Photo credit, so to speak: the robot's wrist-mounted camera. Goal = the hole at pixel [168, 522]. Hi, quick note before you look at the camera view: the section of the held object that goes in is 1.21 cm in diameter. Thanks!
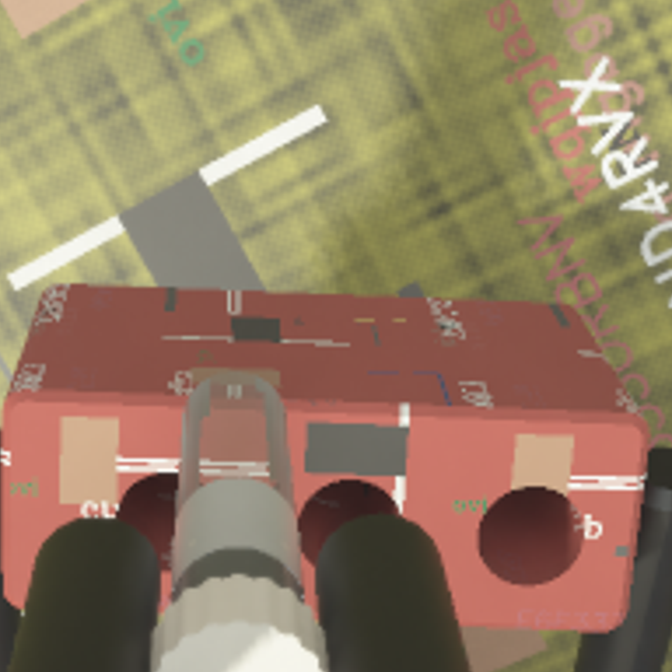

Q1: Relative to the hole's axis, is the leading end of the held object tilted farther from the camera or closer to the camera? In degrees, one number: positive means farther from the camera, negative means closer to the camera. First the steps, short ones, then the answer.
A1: If it were straight, the held object would be seen about 18° from end-on
It's seen about 18° from end-on
Its back end leans 18 - 18 = 0°
So: 0

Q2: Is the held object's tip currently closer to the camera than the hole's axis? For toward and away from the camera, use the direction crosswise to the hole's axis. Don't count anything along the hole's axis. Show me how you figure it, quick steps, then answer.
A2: Leading end at (234, 419), hole at (168, 522)
Gap along the axis ≈ 12.0 mm
Pushed straight in, it lands at (234, 389)
Its miss has a component of 136.2 px closer to the camera
Scale that way ≈ 7.71 px/mm
Offset = 136.2 / 7.71 = 17.7 mm
So: yes

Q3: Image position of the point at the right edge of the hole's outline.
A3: (222, 524)

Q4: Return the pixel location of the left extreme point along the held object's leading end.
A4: (187, 417)

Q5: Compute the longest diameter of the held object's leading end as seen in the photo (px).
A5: 94

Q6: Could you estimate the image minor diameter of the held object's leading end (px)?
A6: 89

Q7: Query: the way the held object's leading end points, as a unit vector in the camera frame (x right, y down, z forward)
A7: [0.00, -0.40, 0.92]

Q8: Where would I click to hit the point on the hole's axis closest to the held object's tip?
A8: (165, 558)
